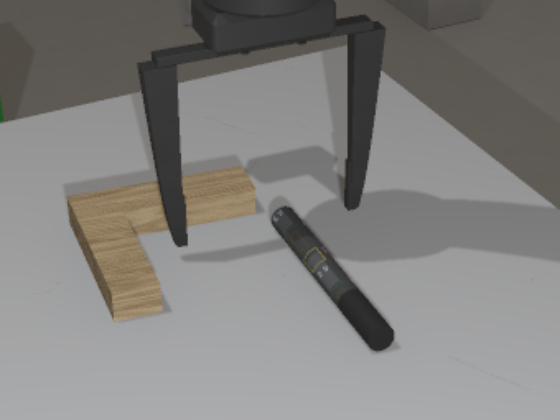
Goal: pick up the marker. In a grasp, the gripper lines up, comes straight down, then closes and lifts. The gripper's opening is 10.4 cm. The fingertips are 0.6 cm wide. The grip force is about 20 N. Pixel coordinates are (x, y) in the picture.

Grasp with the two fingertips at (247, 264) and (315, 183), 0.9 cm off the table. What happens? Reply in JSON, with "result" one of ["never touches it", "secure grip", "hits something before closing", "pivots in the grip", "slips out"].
{"result": "slips out"}
